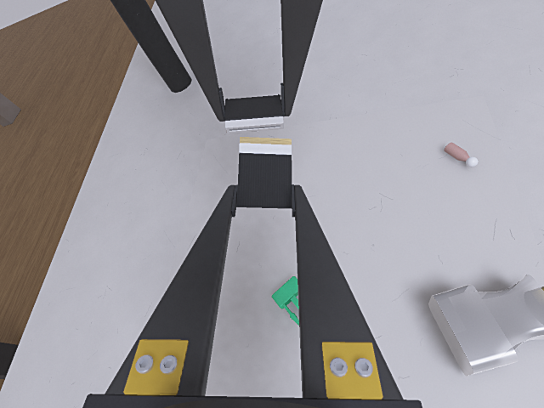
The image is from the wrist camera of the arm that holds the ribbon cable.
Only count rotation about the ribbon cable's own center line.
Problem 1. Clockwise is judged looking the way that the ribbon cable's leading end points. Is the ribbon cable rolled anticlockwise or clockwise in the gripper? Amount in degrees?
Clockwise, 6°
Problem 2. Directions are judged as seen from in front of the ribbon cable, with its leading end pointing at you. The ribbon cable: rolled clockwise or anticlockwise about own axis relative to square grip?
Anticlockwise
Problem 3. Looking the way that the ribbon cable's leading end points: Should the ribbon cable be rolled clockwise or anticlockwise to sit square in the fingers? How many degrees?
Anticlockwise, 6°
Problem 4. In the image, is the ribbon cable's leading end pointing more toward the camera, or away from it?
Away
